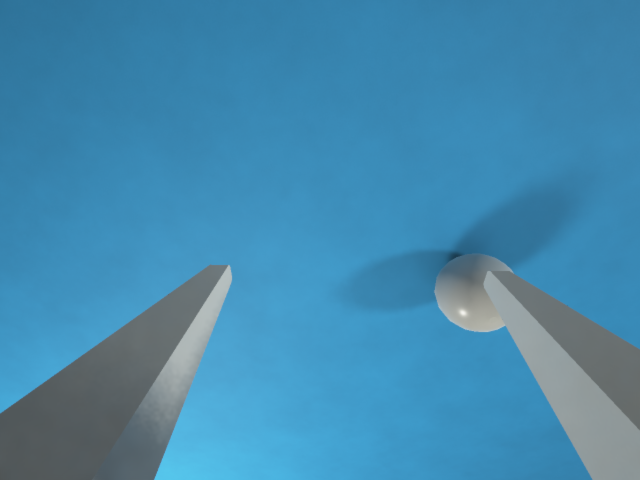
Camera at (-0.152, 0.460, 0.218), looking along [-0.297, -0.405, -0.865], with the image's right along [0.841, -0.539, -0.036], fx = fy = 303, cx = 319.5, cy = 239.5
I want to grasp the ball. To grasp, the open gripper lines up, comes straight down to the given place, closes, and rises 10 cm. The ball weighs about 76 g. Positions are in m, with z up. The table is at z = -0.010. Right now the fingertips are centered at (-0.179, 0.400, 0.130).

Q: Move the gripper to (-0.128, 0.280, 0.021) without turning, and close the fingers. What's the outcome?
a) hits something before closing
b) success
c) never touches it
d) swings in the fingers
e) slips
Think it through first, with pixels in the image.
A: Open fingertips: (421, 267) and (540, 270)
Their height above the table: 0.031 m
Way in: clear.
The fingers overlap it by 0.024 m from their tips.
They meet a corner or a slope.
That's too steep for friction to hold.
Answer: e

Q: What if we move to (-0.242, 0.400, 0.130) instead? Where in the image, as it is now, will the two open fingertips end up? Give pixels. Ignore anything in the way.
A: (120, 333) and (334, 339)

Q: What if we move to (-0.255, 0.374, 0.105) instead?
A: (169, 336) and (338, 341)
